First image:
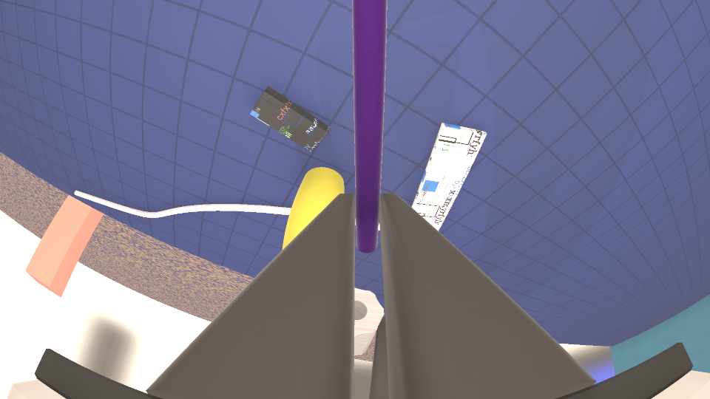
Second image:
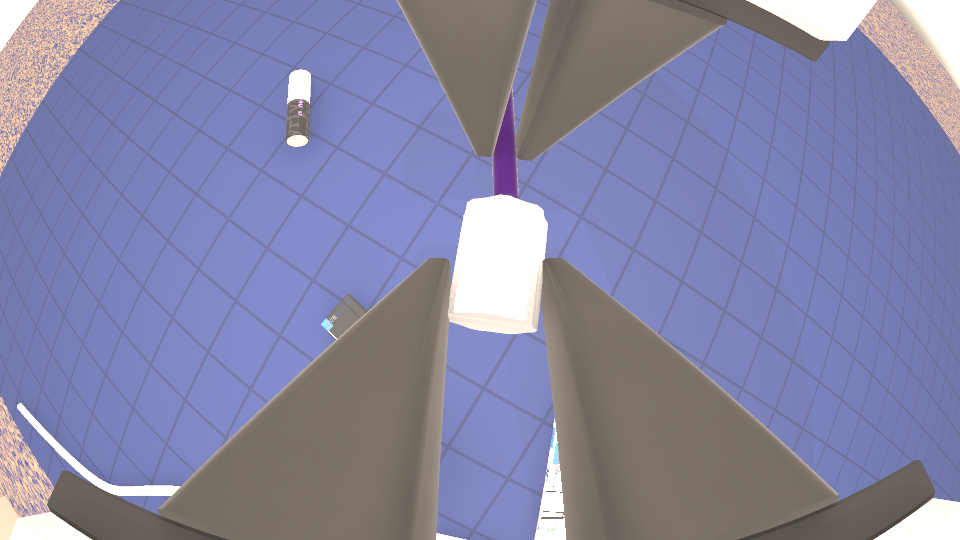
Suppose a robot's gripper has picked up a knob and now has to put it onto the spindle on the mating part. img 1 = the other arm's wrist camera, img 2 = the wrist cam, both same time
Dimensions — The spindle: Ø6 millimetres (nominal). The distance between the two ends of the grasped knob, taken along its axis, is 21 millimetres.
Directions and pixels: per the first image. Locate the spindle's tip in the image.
(366, 244)
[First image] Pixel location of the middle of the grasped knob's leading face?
(356, 310)
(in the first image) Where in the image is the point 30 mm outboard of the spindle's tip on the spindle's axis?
(365, 298)
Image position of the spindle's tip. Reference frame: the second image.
(505, 199)
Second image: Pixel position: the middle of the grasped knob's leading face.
(505, 215)
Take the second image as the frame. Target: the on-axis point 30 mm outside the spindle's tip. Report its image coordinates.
(508, 327)
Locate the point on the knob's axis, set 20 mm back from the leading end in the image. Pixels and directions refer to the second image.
(491, 320)
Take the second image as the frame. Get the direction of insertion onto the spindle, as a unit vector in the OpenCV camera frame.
[0.00, -0.95, 0.32]
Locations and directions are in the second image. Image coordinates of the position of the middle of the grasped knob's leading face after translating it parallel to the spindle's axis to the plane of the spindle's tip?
(504, 163)
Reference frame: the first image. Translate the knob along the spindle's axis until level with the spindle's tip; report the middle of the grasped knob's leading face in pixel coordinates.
(355, 288)
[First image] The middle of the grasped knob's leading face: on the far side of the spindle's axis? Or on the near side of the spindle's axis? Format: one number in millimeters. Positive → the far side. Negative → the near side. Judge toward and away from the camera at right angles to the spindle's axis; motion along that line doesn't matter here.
-14.6
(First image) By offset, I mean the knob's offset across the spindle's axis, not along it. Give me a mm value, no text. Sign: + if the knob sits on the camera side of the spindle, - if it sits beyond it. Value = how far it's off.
14.6
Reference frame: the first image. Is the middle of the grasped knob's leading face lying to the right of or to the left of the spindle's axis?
Left
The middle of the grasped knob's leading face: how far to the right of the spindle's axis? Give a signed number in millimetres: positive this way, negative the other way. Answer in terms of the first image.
-2.9
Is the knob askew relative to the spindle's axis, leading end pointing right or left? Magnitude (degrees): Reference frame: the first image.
Right, 8 degrees
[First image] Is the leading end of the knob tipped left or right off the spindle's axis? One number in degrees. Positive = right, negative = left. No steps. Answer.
8
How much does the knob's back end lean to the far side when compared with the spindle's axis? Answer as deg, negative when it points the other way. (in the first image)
1
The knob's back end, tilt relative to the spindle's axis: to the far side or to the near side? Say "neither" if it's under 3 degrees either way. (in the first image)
neither
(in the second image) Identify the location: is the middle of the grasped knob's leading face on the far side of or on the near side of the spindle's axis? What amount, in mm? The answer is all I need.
Near side, 14.9 mm
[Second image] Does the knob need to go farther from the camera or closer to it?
Farther from the camera, by 14.9 mm.
